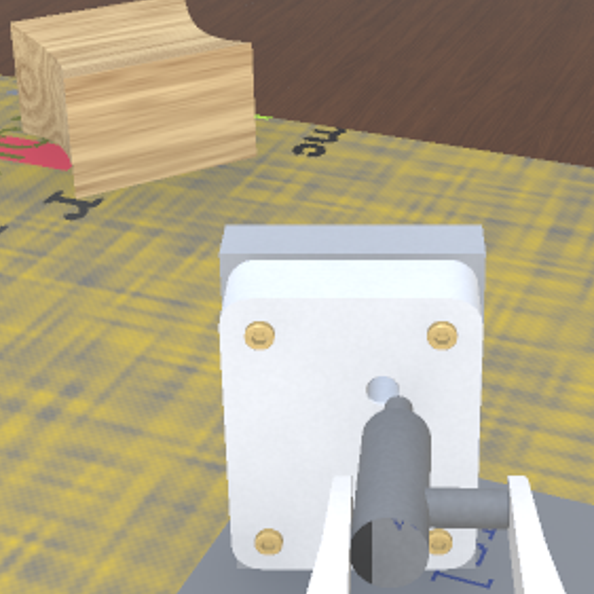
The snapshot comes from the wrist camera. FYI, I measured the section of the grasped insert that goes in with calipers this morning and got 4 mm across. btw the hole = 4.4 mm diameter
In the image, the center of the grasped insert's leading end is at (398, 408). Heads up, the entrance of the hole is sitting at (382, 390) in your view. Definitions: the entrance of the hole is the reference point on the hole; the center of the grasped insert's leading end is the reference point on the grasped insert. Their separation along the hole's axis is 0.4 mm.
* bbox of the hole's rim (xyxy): [366, 377, 398, 403]
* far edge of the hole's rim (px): (382, 403)
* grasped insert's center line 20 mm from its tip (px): (393, 486)
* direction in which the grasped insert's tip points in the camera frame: [0.04, -0.28, 0.96]
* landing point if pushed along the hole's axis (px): (398, 406)
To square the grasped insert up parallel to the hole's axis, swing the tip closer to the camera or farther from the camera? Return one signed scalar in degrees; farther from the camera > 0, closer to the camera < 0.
-7
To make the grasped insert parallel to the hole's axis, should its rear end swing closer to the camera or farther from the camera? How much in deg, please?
7° farther
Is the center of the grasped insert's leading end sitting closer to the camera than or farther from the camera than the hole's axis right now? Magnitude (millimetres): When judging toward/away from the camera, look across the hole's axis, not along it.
2.6 mm farther
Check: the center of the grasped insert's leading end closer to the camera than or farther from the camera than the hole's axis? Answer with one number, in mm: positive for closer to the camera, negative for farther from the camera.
-2.6
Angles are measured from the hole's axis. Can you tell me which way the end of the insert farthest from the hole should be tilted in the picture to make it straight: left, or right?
Right
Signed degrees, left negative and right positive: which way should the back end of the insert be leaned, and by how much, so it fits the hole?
+2°
